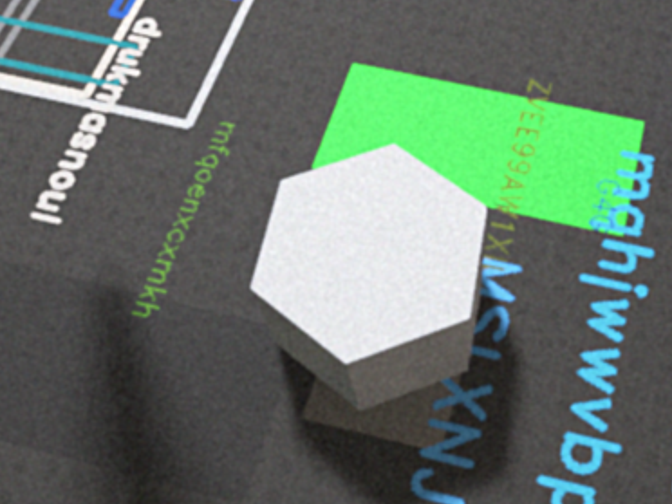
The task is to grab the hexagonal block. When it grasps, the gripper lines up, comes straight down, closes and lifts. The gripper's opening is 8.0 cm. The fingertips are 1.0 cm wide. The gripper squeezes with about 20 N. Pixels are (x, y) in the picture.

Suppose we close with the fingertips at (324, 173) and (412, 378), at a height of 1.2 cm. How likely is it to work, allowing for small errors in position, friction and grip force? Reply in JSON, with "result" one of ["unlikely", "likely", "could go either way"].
{"result": "could go either way"}
